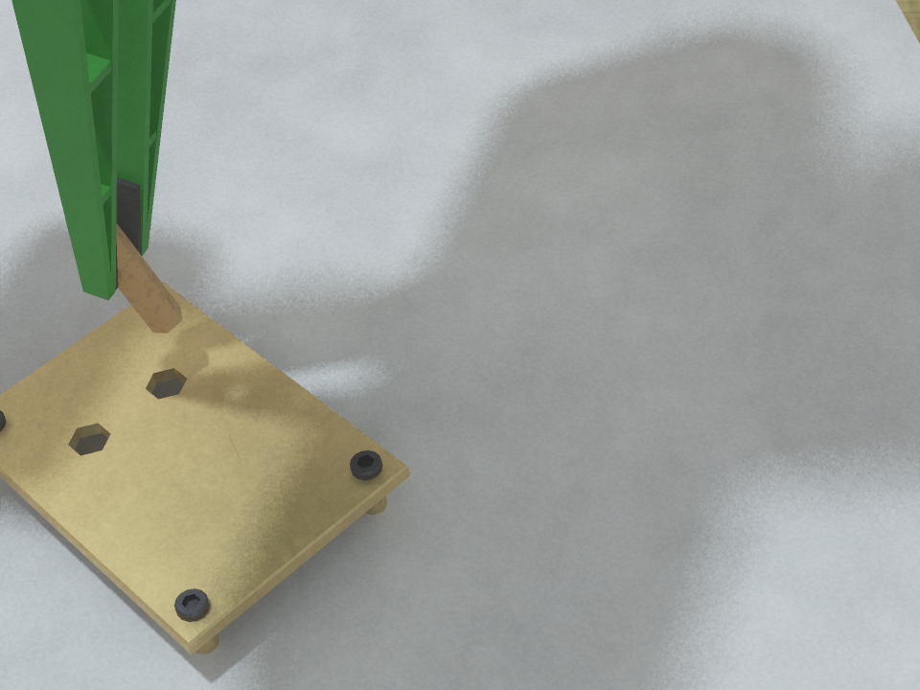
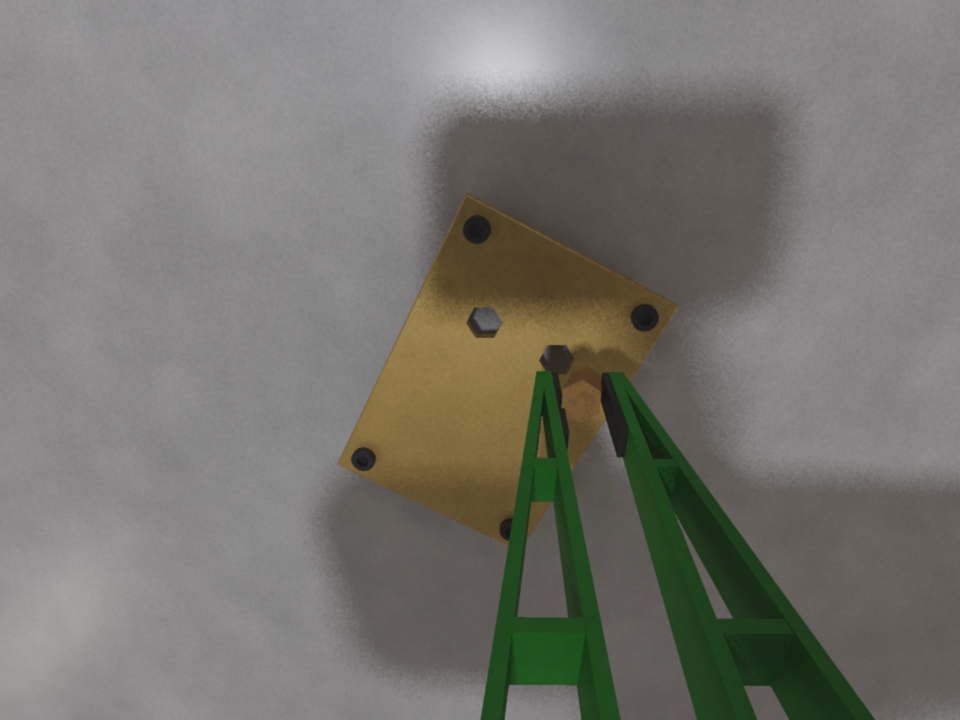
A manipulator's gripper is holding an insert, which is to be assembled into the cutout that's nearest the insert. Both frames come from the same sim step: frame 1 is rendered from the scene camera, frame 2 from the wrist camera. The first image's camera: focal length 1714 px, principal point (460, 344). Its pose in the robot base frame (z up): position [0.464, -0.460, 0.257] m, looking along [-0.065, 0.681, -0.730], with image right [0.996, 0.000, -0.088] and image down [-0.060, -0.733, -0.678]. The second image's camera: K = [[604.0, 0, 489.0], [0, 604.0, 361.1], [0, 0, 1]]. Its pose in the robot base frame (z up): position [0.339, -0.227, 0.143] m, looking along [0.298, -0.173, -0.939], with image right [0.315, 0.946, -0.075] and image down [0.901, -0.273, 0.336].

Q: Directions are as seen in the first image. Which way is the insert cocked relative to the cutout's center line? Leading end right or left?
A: right

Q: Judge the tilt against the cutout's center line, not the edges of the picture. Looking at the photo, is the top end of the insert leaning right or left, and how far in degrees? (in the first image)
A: Left, 16.0°

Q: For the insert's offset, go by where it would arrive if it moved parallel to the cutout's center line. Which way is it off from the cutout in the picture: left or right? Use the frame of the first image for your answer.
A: Right

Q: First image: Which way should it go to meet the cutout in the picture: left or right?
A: Left

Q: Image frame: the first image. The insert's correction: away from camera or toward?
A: Toward the camera.

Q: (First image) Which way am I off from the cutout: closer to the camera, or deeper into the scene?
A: Deeper into the scene.
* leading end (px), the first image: (167, 320)
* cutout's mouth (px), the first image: (166, 383)
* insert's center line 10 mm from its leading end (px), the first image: (141, 287)
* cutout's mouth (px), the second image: (557, 359)
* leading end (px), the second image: (585, 382)
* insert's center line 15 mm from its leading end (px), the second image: (583, 391)
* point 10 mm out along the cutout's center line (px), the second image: (558, 375)
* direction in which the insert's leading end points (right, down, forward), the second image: [0.18, -0.07, 0.98]
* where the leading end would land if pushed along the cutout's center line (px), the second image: (581, 362)
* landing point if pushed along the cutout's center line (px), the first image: (180, 363)
